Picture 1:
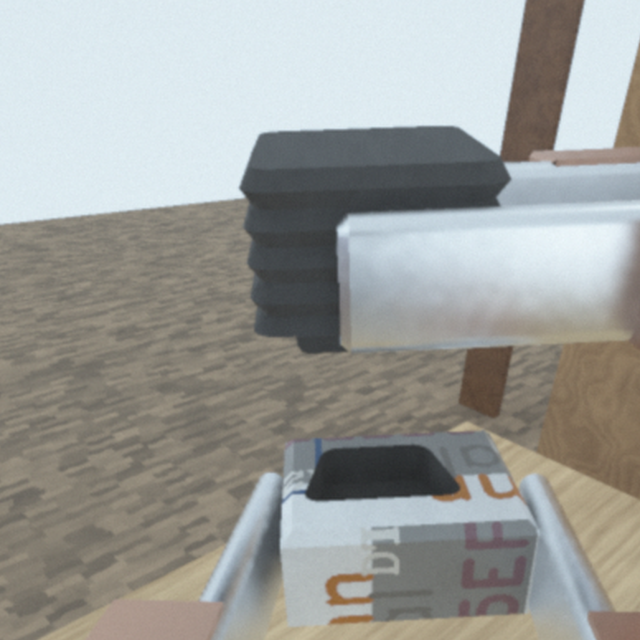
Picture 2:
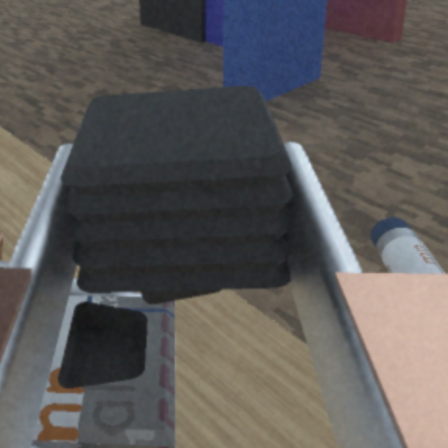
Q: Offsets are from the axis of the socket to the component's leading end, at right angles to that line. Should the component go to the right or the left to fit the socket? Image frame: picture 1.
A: It should go to the right.
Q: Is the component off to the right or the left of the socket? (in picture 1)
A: It's off to the left.
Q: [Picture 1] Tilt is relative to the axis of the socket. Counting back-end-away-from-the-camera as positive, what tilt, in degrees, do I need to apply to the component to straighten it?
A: 3 degrees
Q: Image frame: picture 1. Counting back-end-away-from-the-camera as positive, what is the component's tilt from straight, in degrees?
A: -3 degrees
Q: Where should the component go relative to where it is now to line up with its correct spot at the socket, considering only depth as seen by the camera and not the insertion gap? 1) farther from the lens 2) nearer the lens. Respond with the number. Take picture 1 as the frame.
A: 2
